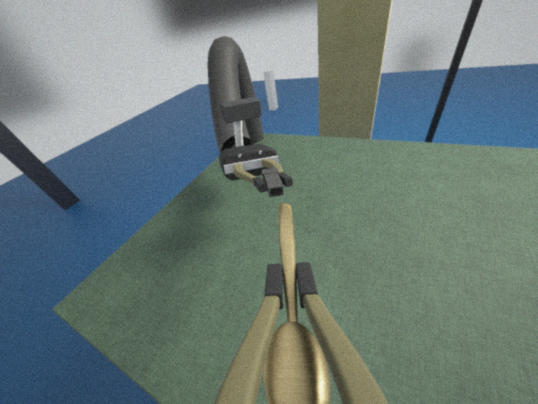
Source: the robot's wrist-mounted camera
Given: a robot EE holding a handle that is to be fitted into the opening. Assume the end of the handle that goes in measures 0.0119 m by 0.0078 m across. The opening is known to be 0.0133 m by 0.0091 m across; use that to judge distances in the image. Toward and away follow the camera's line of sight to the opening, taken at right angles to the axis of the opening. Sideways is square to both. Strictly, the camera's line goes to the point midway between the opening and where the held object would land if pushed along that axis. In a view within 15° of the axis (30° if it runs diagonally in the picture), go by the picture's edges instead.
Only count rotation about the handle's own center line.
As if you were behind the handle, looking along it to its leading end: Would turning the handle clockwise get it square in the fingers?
no
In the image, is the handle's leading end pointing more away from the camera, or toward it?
away
